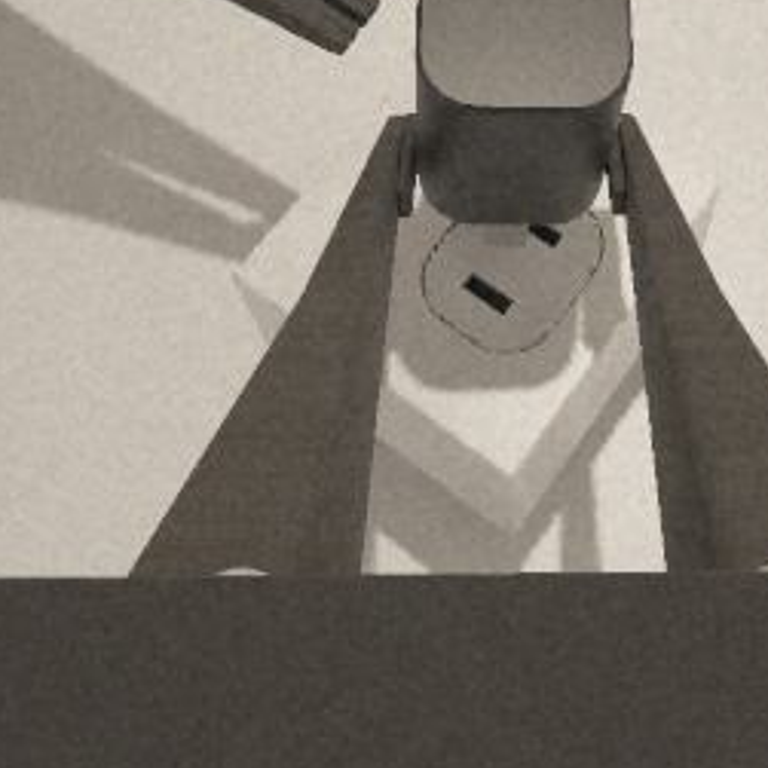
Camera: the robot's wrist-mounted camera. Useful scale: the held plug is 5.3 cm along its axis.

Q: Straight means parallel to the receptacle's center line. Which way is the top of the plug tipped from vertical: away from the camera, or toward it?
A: toward
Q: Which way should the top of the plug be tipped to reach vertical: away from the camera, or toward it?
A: away
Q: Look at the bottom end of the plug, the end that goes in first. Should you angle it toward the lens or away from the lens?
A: toward
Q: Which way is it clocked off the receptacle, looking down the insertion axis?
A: Counterclockwise
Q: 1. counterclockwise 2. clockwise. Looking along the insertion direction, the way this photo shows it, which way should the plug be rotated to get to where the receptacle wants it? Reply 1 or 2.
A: 2
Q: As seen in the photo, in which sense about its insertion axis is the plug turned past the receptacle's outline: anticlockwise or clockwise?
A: anticlockwise
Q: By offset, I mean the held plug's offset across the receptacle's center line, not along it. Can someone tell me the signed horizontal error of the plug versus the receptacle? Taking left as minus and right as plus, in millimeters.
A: -1 mm
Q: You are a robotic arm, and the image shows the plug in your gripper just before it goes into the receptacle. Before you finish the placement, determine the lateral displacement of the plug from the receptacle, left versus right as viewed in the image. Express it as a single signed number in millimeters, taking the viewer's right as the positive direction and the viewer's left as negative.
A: -1 mm
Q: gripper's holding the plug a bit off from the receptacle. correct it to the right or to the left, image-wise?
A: to the right
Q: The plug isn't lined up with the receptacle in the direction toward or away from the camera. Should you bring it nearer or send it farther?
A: Nearer
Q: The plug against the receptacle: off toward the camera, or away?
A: away
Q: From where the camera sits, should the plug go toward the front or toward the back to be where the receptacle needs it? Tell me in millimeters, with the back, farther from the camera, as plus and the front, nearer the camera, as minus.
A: -9 mm
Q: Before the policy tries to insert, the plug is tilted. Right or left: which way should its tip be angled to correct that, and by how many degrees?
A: Right, 3 degrees
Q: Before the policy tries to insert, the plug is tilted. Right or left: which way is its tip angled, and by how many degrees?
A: Left, 3 degrees
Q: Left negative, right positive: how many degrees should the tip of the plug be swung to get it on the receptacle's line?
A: 3°
